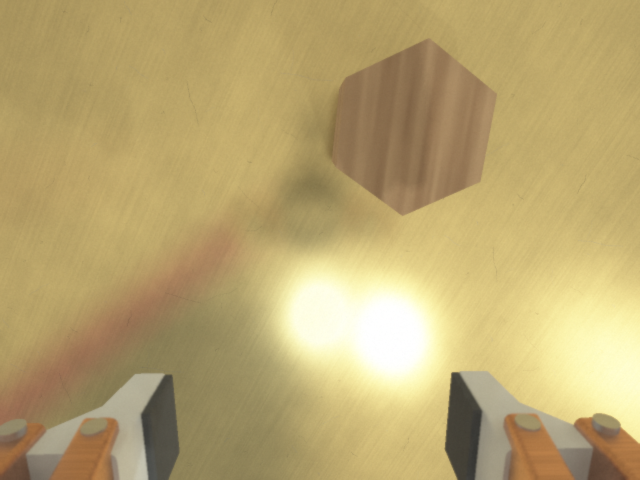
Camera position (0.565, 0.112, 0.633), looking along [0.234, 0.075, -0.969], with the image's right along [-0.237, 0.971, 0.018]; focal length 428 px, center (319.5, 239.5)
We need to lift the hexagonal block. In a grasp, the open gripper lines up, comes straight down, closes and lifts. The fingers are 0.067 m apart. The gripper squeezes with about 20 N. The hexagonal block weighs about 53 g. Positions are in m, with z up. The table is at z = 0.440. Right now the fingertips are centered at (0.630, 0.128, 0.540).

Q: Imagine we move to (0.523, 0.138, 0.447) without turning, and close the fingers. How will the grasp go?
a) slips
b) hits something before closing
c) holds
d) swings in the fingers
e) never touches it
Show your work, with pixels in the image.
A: Open fingertips: (316, 41) and (482, 42)
Their height above the table: 0.007 m
Way in: clear.
The fingers overlap it by 0.029 m from their tips.
They meet a corner or a slope.
That's too steep for friction to hold.
Answer: a

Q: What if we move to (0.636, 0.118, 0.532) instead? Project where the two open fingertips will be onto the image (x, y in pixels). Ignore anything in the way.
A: (148, 404) and (397, 402)

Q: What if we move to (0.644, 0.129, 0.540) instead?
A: (173, 460) and (435, 457)

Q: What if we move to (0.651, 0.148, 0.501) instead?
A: (260, 403) and (449, 401)

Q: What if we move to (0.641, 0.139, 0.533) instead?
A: (221, 439) and (467, 437)

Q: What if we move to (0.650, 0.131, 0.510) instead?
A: (206, 404) and (410, 402)

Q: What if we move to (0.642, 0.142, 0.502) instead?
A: (247, 379) and (442, 377)

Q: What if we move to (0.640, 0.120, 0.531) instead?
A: (154, 415) and (401, 413)
